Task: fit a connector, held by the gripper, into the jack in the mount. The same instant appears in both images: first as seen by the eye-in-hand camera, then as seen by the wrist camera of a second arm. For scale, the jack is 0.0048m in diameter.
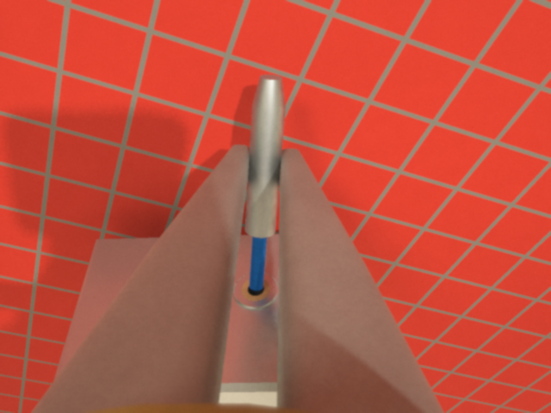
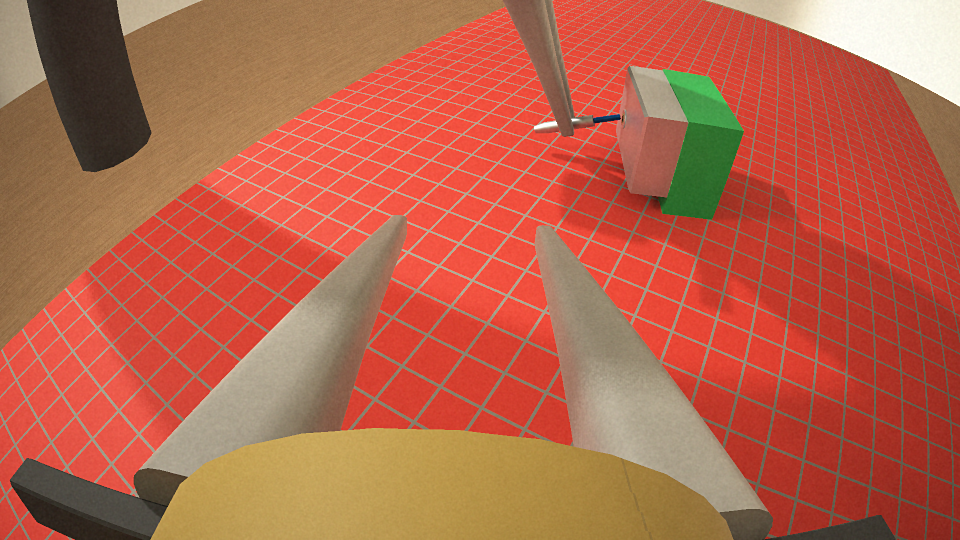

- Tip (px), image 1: (256, 288)
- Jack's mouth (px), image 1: (255, 289)
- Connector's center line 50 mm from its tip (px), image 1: (268, 112)
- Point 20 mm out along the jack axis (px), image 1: (248, 242)
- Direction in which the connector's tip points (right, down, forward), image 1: [-0.07, 0.90, 0.43]
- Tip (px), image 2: (620, 116)
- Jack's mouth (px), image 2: (623, 118)
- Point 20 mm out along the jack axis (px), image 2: (592, 115)
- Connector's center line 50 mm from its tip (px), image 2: (547, 127)
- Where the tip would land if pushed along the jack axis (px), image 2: (623, 117)
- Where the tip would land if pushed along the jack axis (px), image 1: (256, 292)
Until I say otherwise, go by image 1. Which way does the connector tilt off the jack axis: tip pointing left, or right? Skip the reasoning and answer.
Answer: Left
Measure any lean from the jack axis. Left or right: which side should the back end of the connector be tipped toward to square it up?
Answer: Left
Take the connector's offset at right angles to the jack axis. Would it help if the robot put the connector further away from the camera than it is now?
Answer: Yes
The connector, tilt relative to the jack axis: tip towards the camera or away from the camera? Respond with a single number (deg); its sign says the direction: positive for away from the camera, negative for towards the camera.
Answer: -19
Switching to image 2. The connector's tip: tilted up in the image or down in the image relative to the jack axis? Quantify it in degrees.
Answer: Up, 15°
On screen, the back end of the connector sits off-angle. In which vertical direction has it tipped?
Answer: Down
